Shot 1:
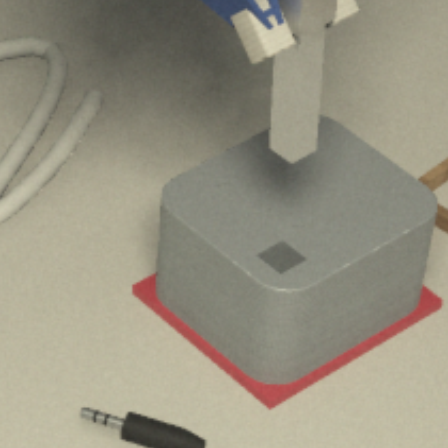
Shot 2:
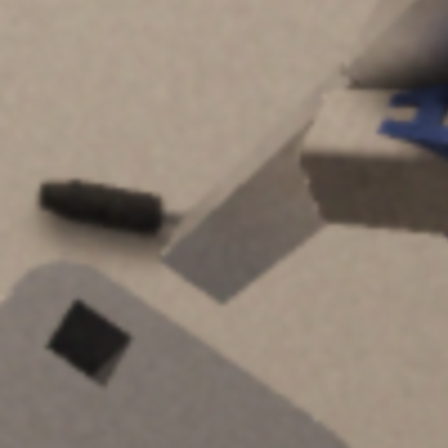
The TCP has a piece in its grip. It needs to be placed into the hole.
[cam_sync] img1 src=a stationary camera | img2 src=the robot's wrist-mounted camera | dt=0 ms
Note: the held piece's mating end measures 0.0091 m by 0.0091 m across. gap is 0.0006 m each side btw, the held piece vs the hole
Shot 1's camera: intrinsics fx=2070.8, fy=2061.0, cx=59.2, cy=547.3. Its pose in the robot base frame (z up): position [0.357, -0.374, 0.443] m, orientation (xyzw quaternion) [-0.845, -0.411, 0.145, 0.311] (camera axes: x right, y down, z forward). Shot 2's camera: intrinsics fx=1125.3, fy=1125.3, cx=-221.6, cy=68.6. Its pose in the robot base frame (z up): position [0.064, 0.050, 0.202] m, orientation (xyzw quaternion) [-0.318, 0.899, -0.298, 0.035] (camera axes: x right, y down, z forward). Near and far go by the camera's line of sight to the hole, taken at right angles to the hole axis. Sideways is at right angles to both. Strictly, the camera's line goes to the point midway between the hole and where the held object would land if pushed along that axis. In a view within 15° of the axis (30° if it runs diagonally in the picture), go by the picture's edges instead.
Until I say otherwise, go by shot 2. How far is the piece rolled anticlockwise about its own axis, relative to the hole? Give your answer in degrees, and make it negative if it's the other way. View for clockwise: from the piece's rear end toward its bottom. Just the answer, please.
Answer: 0.0
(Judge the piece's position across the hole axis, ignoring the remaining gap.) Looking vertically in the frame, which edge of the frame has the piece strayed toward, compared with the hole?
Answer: The bottom edge
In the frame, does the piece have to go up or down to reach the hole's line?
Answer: It has to go up in the frame.
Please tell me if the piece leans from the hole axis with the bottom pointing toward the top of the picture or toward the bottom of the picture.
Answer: Up
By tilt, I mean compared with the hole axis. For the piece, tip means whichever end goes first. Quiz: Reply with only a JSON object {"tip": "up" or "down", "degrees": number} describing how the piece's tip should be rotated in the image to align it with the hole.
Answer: {"tip": "down", "degrees": 2.0}
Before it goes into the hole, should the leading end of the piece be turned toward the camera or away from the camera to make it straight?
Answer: away
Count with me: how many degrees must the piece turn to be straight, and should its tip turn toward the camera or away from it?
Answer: 2.0 degrees, away from the camera.
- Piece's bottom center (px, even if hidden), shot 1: [292, 150]
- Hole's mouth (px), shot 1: [281, 257]
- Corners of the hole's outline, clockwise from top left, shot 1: [256, 255], [282, 240], [307, 259], [280, 274]
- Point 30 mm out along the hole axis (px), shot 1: [291, 176]
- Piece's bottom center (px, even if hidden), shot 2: [202, 259]
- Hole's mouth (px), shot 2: [89, 341]
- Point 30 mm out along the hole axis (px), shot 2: [169, 260]
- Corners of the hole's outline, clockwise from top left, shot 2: [76, 297], [133, 337], [104, 388], [45, 346]
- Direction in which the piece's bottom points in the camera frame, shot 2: [-0.17, 0.55, 0.81]
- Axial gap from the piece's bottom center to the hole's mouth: 36.6 mm
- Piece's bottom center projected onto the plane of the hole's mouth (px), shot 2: [97, 359]
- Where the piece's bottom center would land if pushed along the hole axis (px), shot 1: [280, 250]
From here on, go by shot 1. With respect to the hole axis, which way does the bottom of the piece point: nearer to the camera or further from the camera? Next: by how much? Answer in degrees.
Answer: 0.4 degrees nearer
